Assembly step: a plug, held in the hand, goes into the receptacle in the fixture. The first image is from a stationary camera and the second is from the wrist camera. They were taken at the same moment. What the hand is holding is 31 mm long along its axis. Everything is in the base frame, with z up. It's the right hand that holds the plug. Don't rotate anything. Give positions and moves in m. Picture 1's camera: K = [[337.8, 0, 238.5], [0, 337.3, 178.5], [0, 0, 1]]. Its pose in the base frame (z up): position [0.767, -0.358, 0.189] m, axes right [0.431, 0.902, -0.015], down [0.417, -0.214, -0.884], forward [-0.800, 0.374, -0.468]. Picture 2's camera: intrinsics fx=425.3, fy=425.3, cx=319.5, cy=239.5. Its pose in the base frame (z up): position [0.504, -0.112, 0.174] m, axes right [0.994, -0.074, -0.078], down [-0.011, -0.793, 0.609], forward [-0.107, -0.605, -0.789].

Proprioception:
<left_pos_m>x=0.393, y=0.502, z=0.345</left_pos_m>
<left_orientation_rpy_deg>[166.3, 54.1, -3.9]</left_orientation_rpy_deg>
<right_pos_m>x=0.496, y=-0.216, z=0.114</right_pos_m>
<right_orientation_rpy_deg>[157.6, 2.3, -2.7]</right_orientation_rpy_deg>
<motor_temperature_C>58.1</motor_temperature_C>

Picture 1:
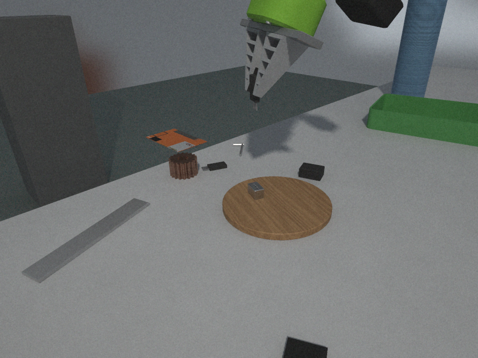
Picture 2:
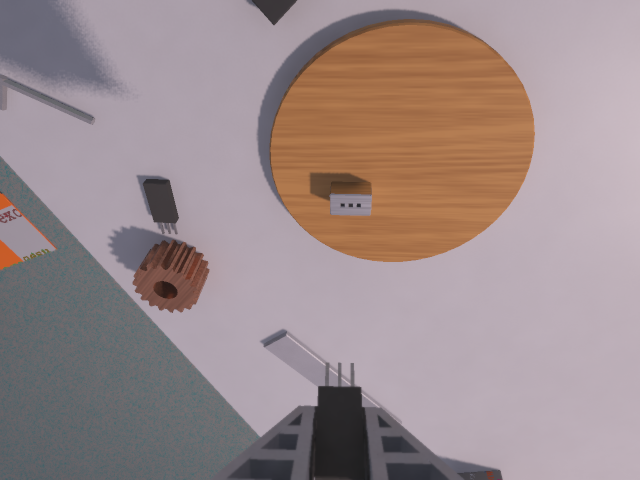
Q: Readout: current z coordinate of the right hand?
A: 0.114
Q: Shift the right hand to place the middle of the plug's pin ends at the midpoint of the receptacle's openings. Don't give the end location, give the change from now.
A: x=0.001, y=0.001, z=-0.081
